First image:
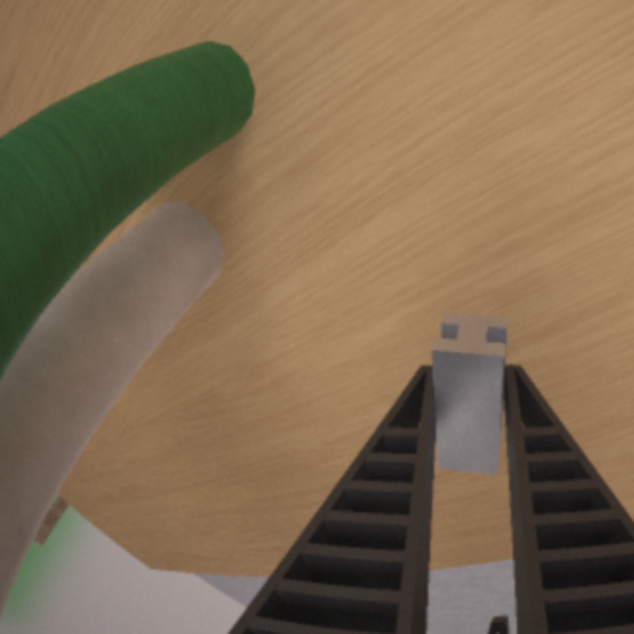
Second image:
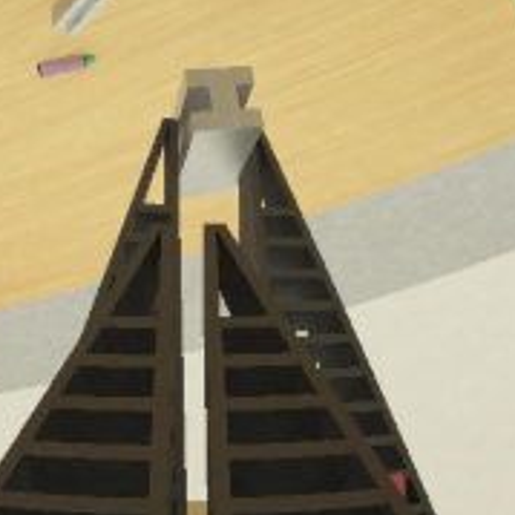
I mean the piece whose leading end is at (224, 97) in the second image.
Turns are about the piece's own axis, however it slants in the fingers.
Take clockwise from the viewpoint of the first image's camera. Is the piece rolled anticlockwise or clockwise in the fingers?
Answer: Clockwise
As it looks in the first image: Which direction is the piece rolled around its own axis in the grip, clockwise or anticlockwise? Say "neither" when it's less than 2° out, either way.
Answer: Clockwise
